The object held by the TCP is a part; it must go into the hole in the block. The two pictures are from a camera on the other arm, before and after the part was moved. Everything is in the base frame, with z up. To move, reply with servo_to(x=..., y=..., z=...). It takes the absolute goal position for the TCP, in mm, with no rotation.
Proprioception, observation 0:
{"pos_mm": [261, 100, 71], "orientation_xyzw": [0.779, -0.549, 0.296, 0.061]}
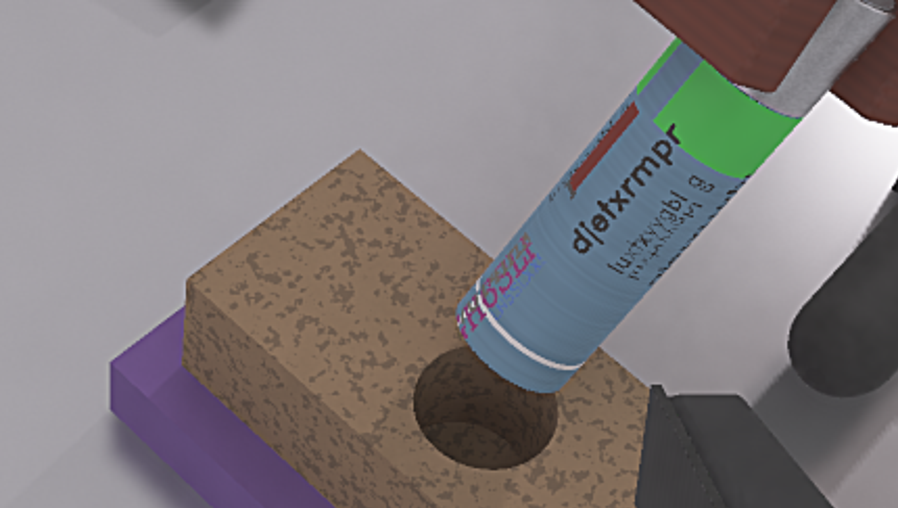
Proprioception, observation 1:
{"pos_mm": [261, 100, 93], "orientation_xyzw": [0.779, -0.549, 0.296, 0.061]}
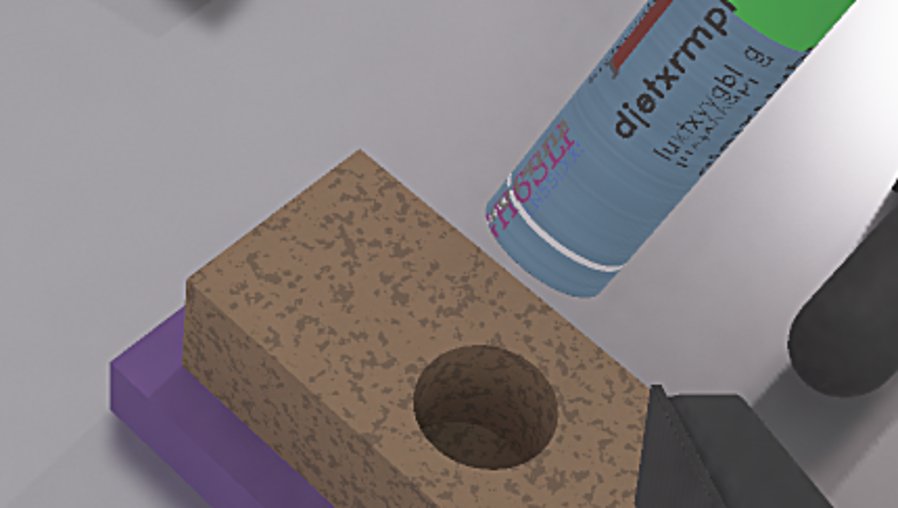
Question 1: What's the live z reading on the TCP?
93

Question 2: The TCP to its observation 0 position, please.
servo_to(x=261, y=100, z=71)

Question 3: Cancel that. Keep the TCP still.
servo_to(x=261, y=100, z=93)
